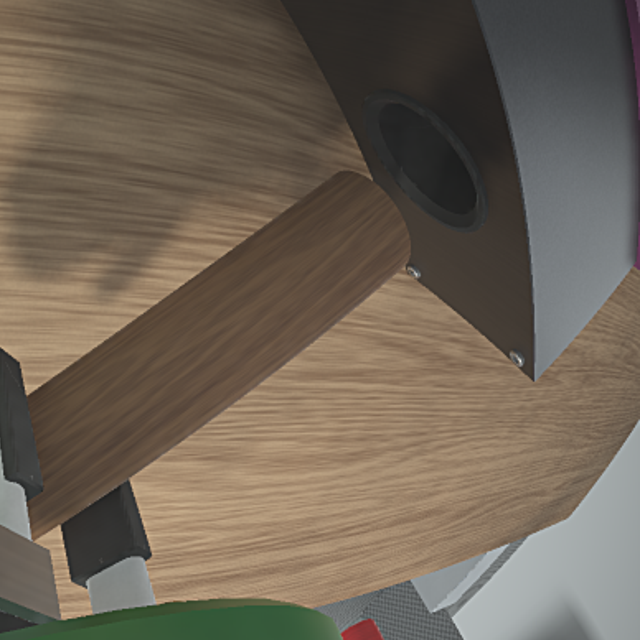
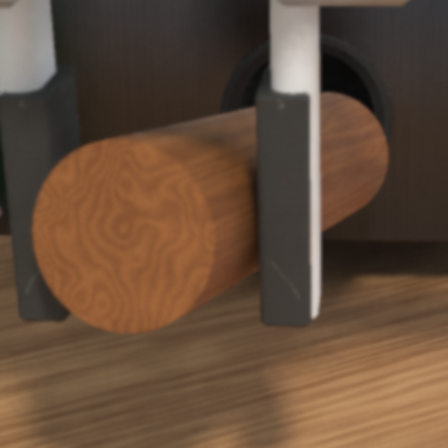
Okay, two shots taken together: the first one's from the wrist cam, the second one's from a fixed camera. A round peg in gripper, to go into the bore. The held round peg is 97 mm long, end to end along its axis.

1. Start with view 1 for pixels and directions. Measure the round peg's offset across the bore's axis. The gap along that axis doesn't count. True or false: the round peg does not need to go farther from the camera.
True

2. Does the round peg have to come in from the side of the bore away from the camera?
Yes

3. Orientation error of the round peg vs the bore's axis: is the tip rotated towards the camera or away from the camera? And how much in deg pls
away, 14 degrees

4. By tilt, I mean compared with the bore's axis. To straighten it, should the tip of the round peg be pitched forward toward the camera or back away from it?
The tip should be pitched forward toward the camera.

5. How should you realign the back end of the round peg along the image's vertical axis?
Tilt it down

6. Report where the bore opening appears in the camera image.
[420, 164]

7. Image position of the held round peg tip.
[368, 221]

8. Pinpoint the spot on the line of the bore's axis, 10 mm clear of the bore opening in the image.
[390, 193]

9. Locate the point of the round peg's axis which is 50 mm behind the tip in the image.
[185, 360]

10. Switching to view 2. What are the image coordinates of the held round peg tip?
[326, 155]

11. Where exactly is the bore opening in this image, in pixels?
[305, 119]

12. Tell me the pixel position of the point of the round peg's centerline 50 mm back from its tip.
[243, 188]

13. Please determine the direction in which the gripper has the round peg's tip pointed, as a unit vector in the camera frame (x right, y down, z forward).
[0.31, -0.17, 0.93]

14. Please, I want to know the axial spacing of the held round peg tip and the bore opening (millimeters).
15.8 mm

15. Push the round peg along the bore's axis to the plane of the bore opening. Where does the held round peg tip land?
[330, 137]

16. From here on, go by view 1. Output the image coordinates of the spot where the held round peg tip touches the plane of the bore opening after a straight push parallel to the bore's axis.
[415, 177]

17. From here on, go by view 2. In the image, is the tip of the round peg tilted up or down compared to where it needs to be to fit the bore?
down

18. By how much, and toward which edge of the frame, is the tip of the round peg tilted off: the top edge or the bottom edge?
7° toward the bottom edge
